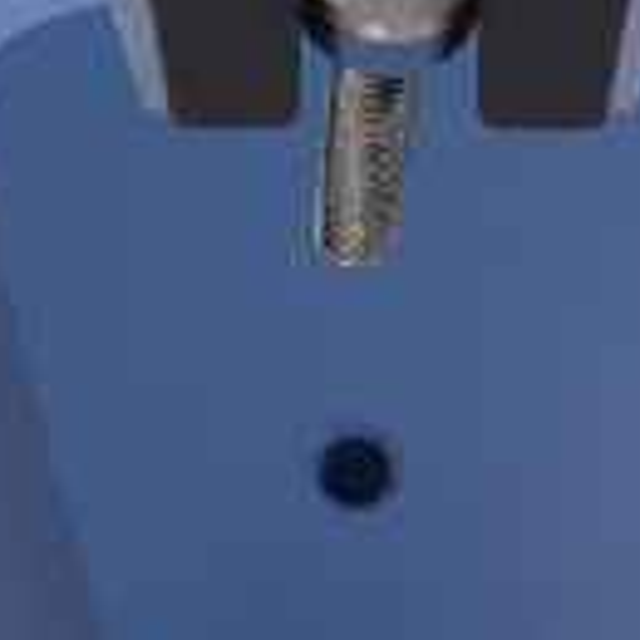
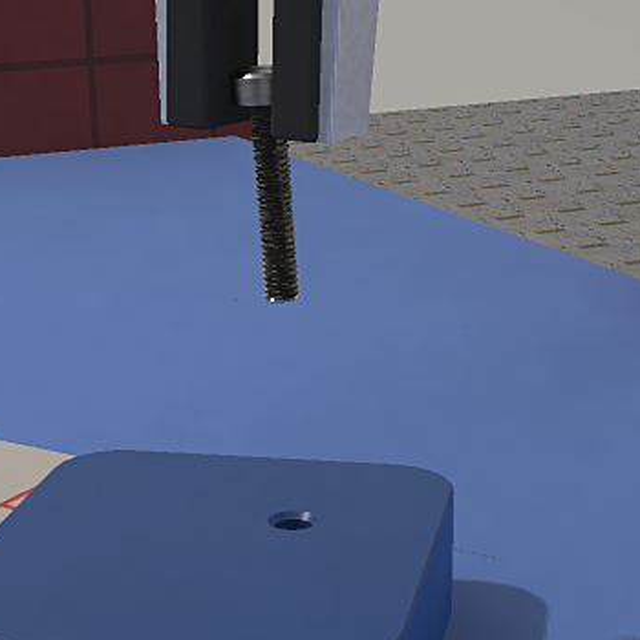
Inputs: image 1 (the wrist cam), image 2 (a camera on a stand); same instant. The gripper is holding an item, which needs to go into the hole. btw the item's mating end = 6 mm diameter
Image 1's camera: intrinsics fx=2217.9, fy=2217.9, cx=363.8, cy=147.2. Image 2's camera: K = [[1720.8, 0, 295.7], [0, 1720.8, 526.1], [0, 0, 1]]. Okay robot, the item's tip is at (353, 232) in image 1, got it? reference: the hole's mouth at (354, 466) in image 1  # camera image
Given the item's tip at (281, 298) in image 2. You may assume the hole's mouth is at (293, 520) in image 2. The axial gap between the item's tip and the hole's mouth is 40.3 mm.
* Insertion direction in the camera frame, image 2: [0.02, 0.93, 0.37]
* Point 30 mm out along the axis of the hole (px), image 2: (289, 352)
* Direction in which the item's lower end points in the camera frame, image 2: [0.07, 0.92, 0.38]
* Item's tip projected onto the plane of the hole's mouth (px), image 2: (286, 528)
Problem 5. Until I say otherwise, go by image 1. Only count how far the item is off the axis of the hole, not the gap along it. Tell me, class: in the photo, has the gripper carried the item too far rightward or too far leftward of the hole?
It has carried it too far leftward.
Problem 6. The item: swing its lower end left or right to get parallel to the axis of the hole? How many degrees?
Right, 2 deg
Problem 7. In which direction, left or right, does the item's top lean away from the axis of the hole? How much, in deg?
Right, 2 deg
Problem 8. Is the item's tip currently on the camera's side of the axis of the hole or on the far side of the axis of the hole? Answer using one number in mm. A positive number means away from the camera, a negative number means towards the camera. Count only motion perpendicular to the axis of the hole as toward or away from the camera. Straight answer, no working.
3.8
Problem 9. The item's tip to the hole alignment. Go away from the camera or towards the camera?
Towards
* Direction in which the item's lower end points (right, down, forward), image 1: [-0.07, 0.49, 0.87]
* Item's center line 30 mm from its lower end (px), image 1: (384, 12)
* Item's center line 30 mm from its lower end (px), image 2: (268, 110)
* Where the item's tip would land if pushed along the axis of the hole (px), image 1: (343, 425)
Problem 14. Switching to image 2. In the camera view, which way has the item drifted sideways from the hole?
To the left
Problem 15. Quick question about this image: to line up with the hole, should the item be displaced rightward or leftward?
It should be displaced rightward.
